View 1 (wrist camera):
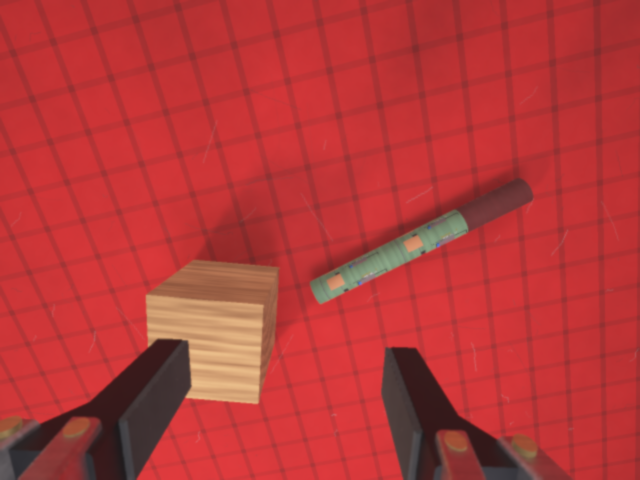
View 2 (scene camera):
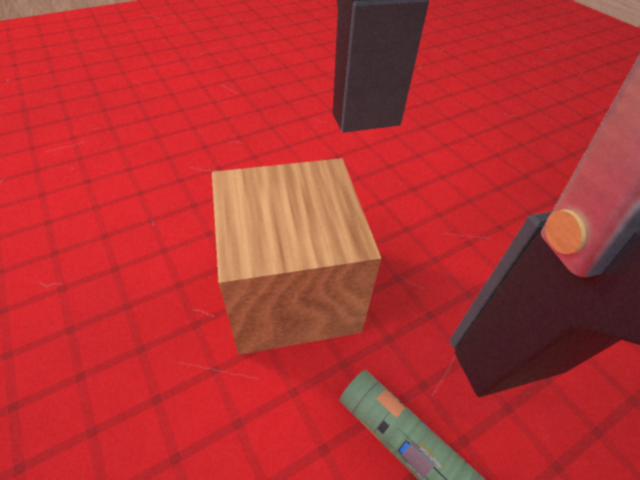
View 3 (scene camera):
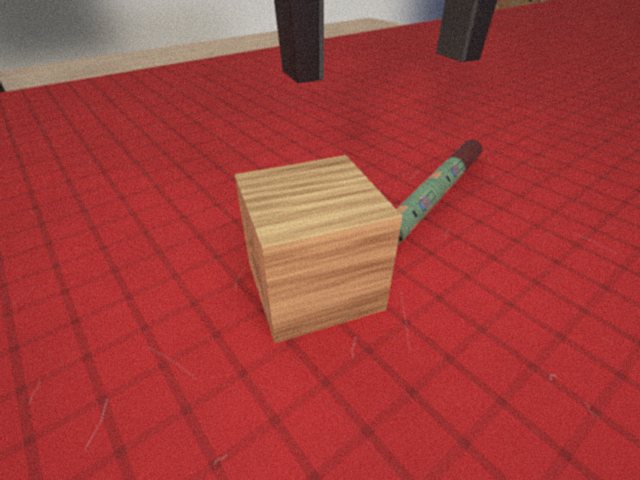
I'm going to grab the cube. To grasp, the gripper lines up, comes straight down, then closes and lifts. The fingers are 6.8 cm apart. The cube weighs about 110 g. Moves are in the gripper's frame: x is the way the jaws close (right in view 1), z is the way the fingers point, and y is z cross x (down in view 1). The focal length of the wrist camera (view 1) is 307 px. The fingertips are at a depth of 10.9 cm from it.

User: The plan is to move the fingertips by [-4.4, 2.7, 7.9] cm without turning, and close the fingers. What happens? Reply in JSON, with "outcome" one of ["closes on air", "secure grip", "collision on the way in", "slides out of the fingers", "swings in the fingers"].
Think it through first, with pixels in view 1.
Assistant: Open fingertips: [175, 319] and [284, 323]
Their height above the table: 2.0 cm
Way in: clear.
The fingers overlap it by 3.7 cm from their tips.
Width at the pads: 5.6 cm
Once gripped, the pads press on it head-on.
Weight: about 110 g
Center of mass: [222, 323], 0.4 cm horizontally from the middle of where it's gripped
The pads can hold that.
Answer: {"outcome": "secure grip"}

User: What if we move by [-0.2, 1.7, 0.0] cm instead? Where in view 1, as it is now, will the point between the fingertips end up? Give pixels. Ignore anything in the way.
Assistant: [280, 406]

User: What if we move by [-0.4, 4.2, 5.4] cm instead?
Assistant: [289, 370]
